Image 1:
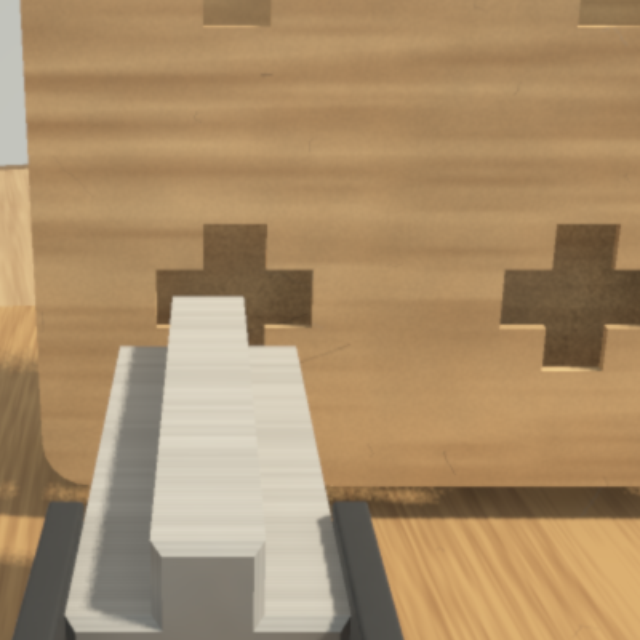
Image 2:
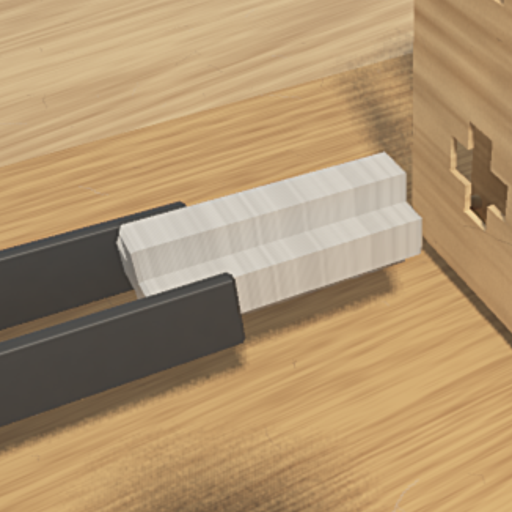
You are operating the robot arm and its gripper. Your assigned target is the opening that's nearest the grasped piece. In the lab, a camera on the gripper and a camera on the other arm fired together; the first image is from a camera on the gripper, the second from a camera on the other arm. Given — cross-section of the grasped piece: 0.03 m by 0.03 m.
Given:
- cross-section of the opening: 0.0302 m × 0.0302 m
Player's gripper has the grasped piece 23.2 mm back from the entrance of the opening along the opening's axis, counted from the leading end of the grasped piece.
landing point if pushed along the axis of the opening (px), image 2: (467, 186)
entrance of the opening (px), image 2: (477, 178)
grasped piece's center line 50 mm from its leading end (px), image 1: (208, 535)
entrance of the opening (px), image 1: (234, 299)
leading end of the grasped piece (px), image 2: (398, 207)
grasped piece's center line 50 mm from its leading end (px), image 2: (232, 258)
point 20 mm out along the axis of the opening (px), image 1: (237, 338)
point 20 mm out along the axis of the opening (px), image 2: (417, 196)
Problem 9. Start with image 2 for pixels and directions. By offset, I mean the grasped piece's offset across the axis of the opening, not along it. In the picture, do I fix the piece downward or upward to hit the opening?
Fix it upward in the picture.
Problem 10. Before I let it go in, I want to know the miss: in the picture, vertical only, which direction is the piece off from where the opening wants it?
Down
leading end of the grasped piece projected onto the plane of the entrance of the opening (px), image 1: (208, 326)
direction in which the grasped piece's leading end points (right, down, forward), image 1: [0.00, -0.30, 0.95]
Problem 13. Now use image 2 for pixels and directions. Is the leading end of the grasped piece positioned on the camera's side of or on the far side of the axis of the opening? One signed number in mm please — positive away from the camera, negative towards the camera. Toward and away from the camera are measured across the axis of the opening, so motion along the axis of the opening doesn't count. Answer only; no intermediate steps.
7
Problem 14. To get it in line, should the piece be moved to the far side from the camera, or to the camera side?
To the camera side, 7 mm.
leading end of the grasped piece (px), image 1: (208, 375)
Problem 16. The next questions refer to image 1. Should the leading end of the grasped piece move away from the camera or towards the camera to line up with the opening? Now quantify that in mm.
towards, 5 mm
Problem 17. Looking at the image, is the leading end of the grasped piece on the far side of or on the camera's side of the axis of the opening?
far side
